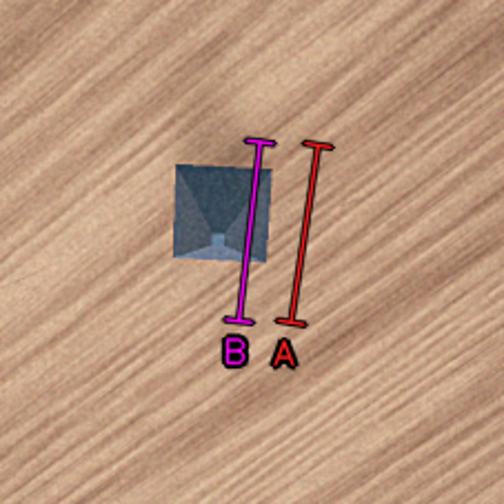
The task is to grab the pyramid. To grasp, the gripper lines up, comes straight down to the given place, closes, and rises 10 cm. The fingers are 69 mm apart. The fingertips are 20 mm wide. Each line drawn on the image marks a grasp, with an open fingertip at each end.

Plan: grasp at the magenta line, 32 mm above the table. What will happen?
It's held firmly, and lifts cleanly.
